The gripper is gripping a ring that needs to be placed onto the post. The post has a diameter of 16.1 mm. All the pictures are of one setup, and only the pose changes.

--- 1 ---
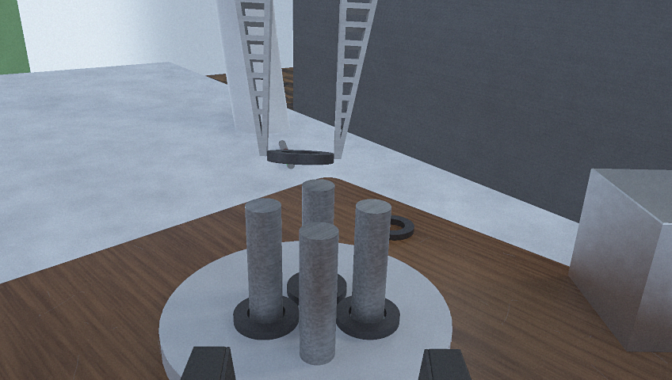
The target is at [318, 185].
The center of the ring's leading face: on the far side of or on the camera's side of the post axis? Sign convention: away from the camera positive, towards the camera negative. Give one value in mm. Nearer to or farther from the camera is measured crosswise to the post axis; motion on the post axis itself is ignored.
-2

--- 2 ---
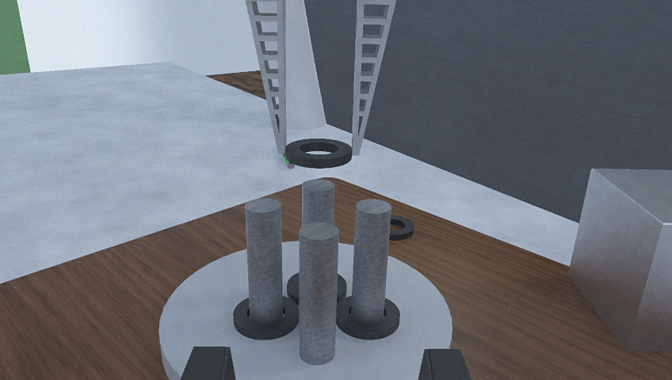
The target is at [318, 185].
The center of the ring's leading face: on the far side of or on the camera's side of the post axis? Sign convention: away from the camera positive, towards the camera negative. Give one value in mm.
0

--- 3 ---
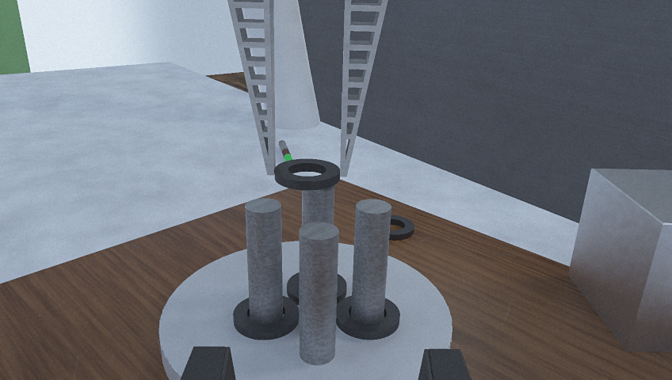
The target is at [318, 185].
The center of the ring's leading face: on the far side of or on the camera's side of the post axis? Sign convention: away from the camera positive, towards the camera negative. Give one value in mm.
0

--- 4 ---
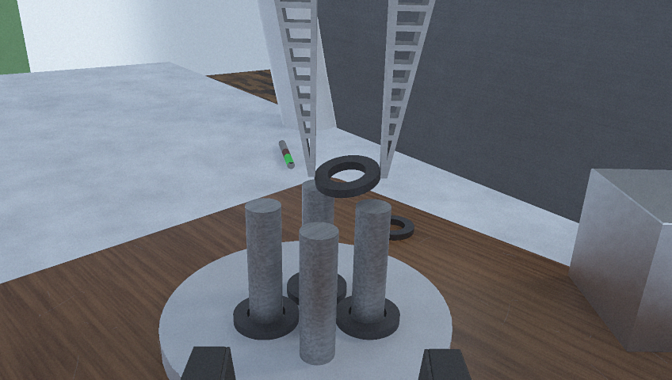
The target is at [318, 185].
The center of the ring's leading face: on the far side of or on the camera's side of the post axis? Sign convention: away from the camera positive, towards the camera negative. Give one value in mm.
-2

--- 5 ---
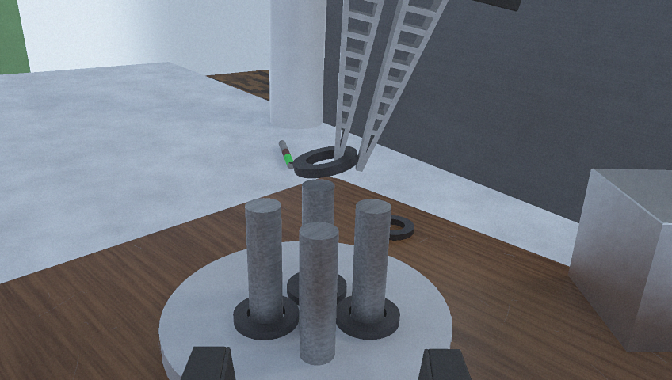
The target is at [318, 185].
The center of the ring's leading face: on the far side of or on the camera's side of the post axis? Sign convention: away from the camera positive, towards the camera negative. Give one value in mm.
2

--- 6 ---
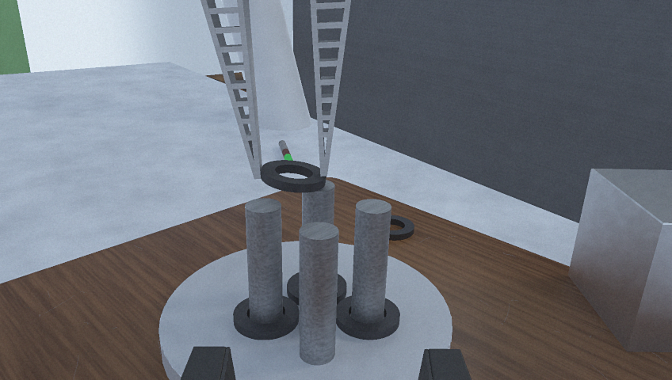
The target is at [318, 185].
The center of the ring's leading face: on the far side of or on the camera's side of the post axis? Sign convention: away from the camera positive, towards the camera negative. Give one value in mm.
1

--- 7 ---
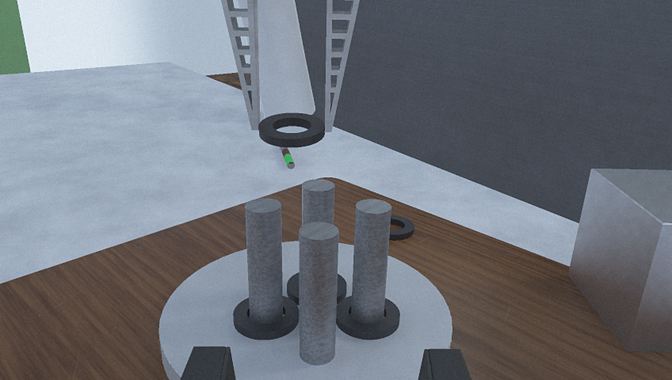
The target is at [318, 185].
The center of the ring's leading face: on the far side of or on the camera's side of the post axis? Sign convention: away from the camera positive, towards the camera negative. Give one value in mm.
8
